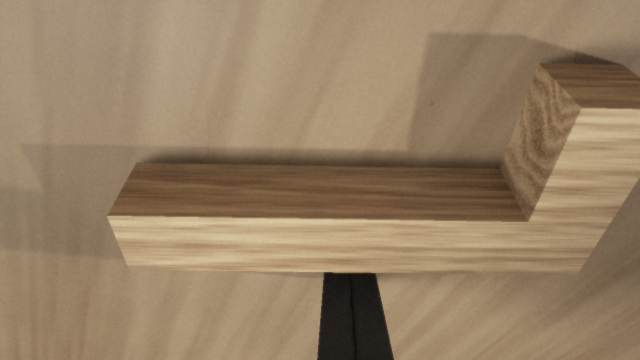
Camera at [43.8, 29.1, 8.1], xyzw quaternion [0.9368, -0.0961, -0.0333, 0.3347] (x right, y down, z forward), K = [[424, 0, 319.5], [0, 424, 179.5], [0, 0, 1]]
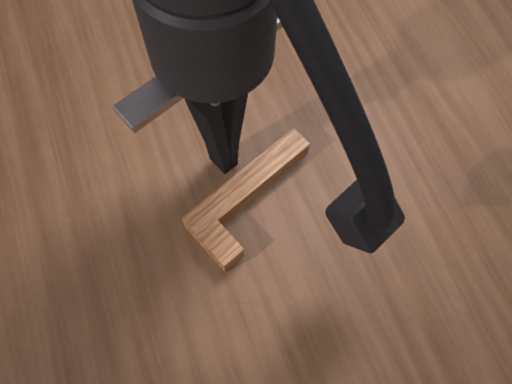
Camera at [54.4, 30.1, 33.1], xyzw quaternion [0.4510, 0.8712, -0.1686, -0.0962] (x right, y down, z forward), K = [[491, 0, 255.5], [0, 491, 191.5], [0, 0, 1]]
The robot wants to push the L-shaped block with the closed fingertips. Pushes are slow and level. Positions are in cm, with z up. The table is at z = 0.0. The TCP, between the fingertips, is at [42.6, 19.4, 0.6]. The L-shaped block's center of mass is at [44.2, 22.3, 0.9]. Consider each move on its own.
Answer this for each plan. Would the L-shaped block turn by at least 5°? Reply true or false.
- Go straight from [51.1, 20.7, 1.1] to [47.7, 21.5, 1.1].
false
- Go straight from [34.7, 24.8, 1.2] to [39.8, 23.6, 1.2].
false
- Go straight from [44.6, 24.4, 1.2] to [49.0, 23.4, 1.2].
true
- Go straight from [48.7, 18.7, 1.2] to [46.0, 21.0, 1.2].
true
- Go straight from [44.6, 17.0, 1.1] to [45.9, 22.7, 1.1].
true
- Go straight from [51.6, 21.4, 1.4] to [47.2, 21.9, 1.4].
false
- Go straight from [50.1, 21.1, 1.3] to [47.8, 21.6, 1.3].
false
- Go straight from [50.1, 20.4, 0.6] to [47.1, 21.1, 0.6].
false
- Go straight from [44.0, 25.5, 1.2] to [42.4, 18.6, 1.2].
true
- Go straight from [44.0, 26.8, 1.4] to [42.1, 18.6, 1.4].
true
